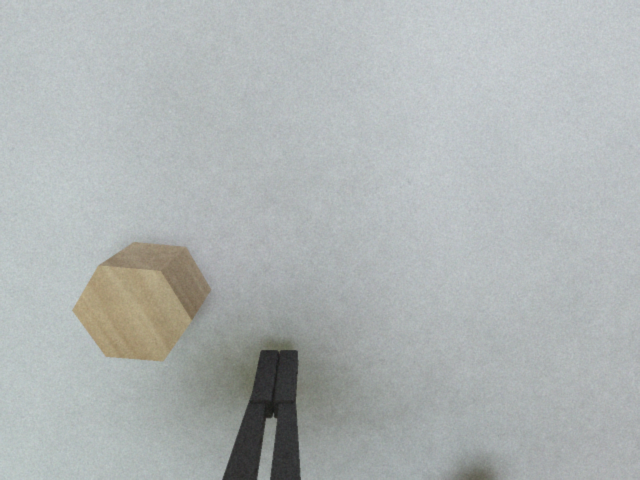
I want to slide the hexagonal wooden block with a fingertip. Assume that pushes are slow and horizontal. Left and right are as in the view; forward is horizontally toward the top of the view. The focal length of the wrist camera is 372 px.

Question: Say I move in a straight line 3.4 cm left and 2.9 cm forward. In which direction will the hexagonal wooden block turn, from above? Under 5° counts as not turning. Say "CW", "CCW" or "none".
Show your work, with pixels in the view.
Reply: The push goes from (279, 357) to (184, 291).
In the view, it goes mostly left.
The center of mass is at (148, 299). Projected to the push's height, it's at (151, 295).
The push's line passes above the center of mass.
Pushing left, above the center of mass, turns it counterclockwise.
Answer: CCW
